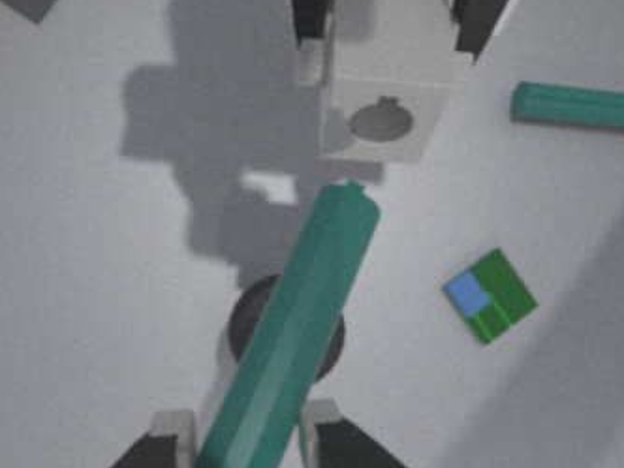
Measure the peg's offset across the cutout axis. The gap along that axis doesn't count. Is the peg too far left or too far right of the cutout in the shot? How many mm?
Left, 9 mm
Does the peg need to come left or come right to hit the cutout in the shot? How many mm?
Right, 9 mm
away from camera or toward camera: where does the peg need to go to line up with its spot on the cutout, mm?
away from camera, 5 mm
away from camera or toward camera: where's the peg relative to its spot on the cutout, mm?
toward camera, 5 mm
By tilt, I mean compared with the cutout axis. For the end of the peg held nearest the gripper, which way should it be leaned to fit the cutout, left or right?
right
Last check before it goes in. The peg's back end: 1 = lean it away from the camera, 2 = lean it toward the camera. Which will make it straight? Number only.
1
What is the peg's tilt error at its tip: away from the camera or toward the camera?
The tip is off by 3.3° away from the camera.
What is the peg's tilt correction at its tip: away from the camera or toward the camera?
The tip needs 3.3° toward the camera.
